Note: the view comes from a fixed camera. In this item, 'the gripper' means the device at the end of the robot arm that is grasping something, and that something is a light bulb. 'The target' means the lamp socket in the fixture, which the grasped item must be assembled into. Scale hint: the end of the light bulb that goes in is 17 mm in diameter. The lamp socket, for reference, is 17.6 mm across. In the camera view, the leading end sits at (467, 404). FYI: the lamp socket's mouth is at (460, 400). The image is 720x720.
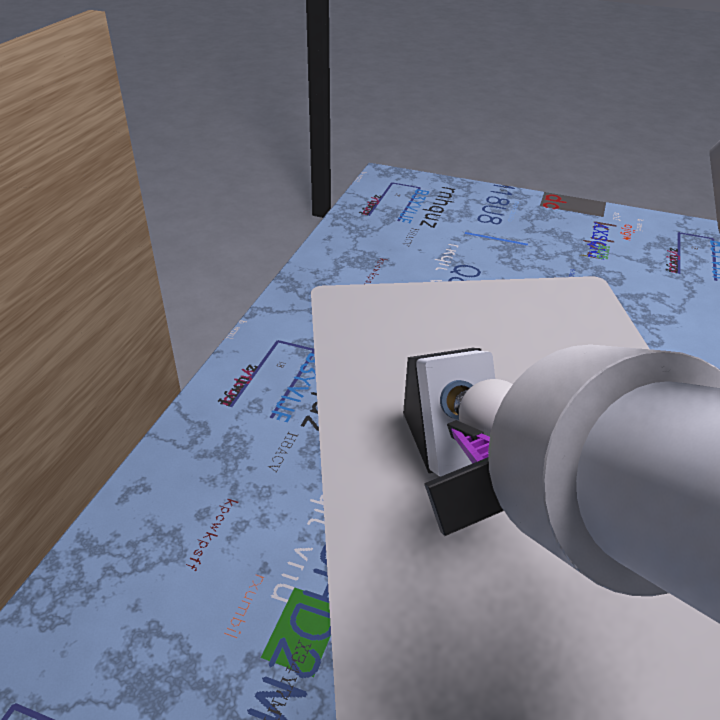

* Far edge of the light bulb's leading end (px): (479, 408)
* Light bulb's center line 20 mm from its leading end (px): (480, 409)
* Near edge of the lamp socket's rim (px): (447, 396)
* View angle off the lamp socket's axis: 21 deg
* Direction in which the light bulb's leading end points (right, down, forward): [-0.21, -0.07, 0.98]
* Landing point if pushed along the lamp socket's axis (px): (462, 403)
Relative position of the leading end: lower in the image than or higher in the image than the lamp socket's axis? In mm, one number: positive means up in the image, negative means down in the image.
-1.2
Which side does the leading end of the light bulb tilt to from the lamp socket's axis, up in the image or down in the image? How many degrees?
1 deg up
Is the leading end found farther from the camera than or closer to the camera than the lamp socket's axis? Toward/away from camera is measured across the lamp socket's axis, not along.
Farther
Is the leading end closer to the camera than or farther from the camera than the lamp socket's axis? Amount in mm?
1.7 mm farther
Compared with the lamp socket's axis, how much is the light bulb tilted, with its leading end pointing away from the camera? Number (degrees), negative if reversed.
-1
